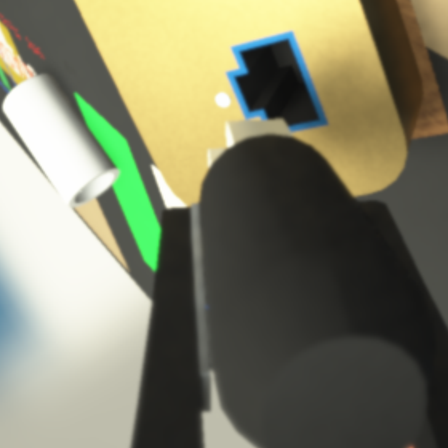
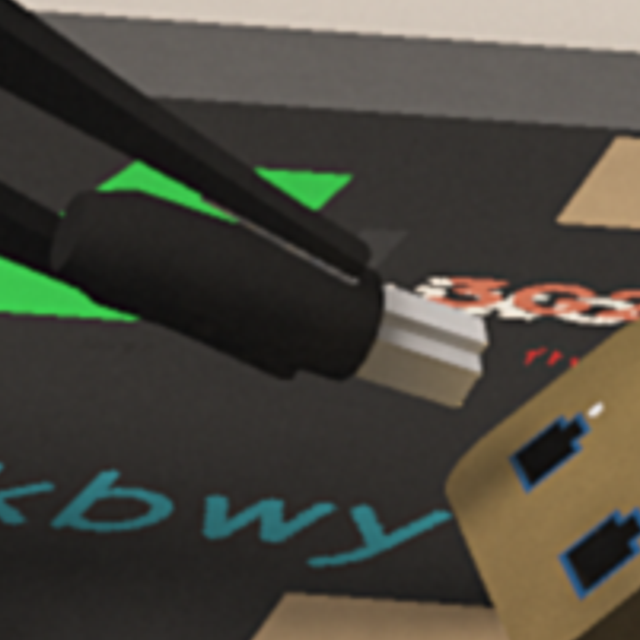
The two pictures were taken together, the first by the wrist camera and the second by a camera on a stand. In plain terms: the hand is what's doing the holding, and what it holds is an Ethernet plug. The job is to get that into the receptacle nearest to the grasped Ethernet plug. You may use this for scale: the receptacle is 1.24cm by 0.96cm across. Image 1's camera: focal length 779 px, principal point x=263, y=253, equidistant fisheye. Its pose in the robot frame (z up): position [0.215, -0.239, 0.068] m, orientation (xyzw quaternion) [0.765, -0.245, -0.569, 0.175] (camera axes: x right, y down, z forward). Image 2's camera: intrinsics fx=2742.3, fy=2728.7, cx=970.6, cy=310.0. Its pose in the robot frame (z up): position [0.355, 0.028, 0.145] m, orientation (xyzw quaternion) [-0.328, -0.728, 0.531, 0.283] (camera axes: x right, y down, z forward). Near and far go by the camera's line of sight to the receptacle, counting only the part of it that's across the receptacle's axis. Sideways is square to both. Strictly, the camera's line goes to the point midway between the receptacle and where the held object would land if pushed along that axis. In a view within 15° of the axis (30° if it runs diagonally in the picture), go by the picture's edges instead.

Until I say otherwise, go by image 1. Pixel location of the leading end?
x=254, y=167
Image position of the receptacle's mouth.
x=280, y=85
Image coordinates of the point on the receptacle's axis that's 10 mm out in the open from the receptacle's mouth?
x=257, y=121
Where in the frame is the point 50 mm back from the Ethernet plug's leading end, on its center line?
x=335, y=387
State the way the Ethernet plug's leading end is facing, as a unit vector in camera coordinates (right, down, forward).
[-0.11, -0.37, 0.92]
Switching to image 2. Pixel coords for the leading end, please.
x=465, y=361
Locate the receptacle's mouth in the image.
x=544, y=453
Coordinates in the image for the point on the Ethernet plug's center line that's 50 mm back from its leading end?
x=93, y=239
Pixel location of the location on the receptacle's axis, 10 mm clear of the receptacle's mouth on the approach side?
x=497, y=399
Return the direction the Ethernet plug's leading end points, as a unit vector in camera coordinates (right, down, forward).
[0.79, 0.30, 0.53]
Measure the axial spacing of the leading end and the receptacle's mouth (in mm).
15.6 mm
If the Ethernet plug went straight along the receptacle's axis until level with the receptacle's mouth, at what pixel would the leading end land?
x=539, y=446
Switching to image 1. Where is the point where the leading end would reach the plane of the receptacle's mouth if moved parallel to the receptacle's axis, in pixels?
x=289, y=106
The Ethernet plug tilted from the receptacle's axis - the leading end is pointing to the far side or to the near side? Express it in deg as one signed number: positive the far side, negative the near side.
27.0
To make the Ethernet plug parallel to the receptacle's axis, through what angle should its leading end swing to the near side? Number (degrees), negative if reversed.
27.0
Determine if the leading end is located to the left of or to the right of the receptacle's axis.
Right
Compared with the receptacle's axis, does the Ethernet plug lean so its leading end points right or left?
Left
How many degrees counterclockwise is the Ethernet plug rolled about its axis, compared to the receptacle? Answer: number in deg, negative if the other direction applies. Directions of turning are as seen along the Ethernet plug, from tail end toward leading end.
-20.3
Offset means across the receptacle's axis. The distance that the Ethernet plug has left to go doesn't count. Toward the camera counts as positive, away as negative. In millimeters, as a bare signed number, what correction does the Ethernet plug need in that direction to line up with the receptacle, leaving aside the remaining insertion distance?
2.1
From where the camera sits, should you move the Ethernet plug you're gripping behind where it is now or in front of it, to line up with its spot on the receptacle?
In front
